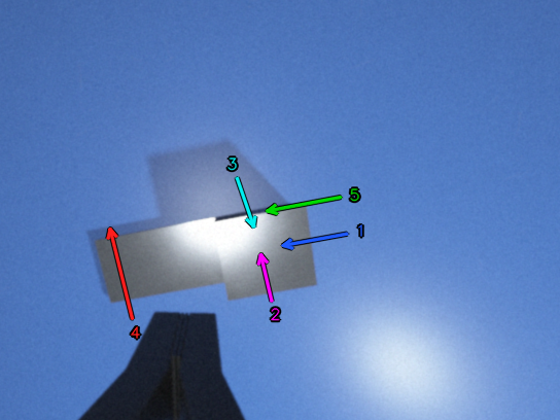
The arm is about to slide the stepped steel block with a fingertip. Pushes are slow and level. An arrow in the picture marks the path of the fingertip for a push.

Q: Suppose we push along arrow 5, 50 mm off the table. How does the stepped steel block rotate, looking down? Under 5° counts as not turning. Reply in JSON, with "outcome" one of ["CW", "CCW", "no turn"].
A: {"outcome": "CCW"}
